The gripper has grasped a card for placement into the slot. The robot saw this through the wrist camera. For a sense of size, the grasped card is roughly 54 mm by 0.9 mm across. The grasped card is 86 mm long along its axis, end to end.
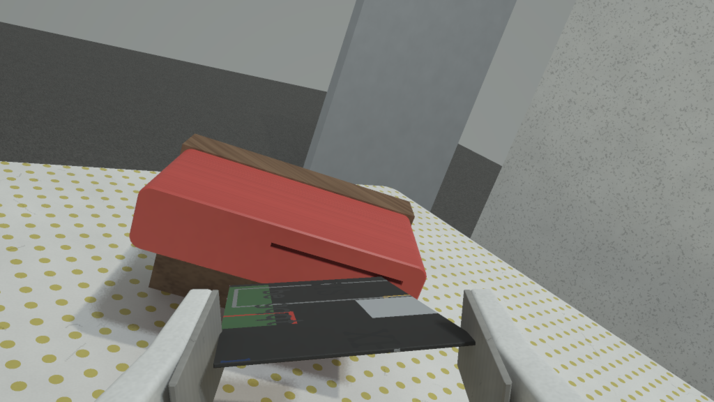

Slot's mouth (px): (337, 264)
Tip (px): (307, 282)
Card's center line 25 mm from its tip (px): (316, 295)
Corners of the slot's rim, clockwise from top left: (272, 242), (402, 281), (400, 285), (270, 247)
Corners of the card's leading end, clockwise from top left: (234, 285), (377, 276), (377, 279), (234, 287)
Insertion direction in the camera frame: [-0.02, -0.34, 0.94]
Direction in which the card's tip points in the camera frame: [-0.20, -0.02, 0.98]
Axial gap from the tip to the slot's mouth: 22.3 mm
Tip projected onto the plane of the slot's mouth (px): (311, 255)

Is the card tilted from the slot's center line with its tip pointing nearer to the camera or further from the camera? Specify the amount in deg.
19° further

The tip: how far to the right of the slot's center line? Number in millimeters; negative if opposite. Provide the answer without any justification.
-10.7

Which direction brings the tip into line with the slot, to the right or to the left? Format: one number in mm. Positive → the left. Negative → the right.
-10.7

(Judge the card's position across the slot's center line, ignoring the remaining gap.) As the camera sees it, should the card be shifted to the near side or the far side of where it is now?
the far side

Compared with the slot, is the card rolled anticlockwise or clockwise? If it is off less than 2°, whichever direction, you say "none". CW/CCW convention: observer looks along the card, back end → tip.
Anticlockwise

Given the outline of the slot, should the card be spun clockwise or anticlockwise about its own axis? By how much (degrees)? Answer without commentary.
18° clockwise

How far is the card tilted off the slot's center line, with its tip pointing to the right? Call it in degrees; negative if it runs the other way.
-8

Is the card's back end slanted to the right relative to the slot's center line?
Yes
